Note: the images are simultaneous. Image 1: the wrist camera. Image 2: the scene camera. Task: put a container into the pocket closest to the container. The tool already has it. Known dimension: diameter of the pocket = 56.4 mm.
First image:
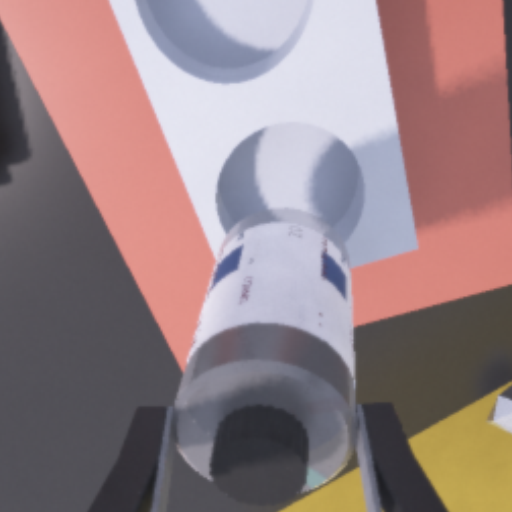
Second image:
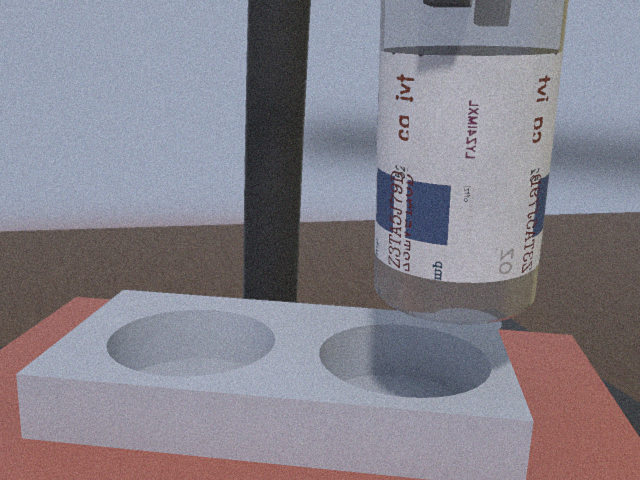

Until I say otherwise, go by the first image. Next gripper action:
Swing the container's back end 5° right, pivoting on its leading end. Shift the container 4 mm right and 14 mm toward the camera. Then slide it straight in.
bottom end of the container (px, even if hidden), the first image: (283, 269)
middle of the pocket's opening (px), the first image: (290, 200)
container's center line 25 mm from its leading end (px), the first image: (278, 306)
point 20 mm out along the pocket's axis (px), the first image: (292, 224)
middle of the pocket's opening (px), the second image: (404, 356)
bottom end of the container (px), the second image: (452, 292)
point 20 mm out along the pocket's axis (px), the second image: (408, 299)
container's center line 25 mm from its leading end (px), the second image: (457, 214)
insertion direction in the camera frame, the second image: [-0.04, 0.97, 0.25]
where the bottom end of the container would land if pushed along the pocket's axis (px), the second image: (445, 369)
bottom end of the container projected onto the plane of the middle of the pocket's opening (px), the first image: (281, 237)
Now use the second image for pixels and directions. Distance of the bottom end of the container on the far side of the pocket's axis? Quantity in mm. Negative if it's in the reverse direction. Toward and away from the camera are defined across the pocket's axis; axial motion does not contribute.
-6
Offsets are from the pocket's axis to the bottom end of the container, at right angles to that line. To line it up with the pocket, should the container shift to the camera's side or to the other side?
the other side
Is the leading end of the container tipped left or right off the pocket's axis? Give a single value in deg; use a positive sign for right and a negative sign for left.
1
